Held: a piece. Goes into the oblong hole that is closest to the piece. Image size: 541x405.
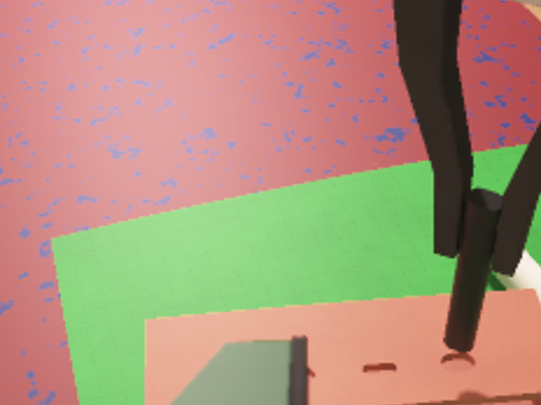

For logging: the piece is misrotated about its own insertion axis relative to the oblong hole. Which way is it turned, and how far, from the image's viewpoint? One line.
clockwise 31 degrees
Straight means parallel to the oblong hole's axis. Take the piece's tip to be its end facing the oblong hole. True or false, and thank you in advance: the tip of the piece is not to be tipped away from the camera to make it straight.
True
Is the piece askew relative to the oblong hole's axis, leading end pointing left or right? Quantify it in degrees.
Left, 2°
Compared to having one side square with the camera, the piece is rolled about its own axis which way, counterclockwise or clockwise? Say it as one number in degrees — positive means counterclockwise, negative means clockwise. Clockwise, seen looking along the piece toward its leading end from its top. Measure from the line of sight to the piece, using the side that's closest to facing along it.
-11
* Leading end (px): (458, 342)
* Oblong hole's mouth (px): (458, 362)
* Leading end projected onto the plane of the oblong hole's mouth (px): (455, 362)
